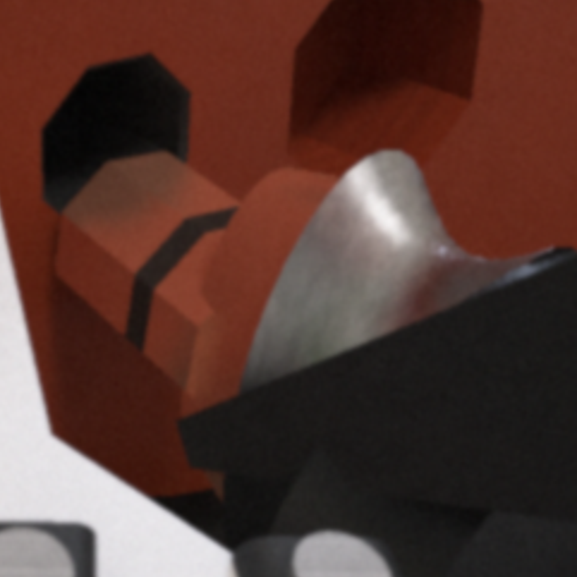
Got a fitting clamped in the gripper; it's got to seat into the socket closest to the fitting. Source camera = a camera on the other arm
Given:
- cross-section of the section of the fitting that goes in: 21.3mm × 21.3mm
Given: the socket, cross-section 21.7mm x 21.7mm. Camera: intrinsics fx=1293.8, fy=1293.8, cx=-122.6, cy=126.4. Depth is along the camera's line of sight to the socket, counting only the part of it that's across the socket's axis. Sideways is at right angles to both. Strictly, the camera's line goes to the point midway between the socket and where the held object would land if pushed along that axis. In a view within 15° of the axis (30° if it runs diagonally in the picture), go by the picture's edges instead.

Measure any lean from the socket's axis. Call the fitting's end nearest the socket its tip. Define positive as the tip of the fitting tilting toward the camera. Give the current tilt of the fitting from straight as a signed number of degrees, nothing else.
3
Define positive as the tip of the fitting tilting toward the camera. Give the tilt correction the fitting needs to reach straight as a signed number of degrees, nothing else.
-3
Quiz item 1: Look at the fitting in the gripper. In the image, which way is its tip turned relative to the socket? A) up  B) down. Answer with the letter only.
A
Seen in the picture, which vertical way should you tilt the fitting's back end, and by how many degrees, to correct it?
Up, 6°
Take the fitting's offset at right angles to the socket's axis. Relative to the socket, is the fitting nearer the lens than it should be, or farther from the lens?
Farther
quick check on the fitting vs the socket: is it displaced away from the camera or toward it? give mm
away from the camera, 7 mm
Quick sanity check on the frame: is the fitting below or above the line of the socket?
Below
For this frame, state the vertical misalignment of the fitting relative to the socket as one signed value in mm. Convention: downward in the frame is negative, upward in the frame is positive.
-9 mm
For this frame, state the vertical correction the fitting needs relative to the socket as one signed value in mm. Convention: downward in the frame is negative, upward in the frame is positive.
+9 mm
